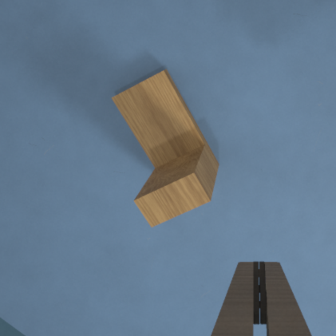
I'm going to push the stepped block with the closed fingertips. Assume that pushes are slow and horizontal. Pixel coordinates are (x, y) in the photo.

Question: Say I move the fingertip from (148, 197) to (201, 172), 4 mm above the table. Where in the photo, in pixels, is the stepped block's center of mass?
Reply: (175, 162)

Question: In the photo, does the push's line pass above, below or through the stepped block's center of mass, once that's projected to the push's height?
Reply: Below it

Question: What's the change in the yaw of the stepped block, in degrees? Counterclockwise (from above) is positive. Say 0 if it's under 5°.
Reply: 55
